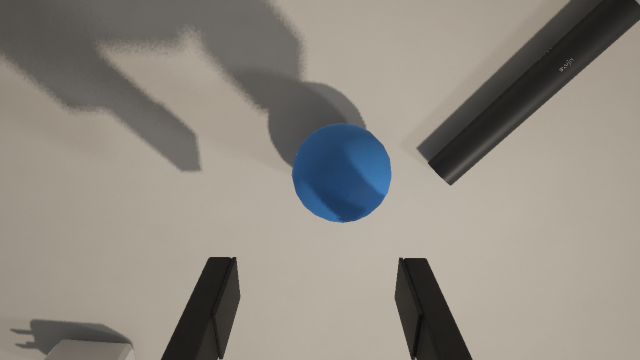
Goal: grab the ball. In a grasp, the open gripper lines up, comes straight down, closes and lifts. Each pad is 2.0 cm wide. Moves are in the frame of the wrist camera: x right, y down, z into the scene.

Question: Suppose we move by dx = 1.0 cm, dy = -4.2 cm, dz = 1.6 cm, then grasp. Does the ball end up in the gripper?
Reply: Yes
